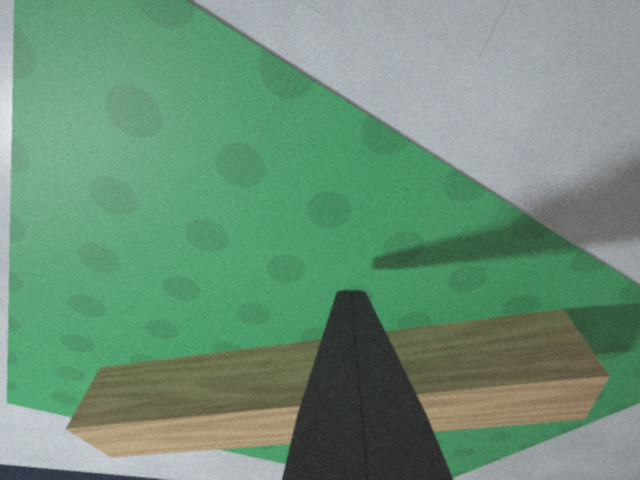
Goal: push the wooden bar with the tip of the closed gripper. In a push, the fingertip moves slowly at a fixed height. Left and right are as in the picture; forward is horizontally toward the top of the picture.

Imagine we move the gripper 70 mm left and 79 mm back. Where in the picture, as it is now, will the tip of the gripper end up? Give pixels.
(206, 398)

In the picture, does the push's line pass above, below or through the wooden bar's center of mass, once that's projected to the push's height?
Above it

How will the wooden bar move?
It slides, and turns counterclockwise by about 10° (seen from above).

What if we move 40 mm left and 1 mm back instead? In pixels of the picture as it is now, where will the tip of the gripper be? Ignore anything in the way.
(241, 294)

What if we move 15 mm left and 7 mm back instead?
(310, 306)

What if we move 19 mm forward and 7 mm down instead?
(352, 243)

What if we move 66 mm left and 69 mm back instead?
(210, 388)

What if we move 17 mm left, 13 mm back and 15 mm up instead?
(304, 349)
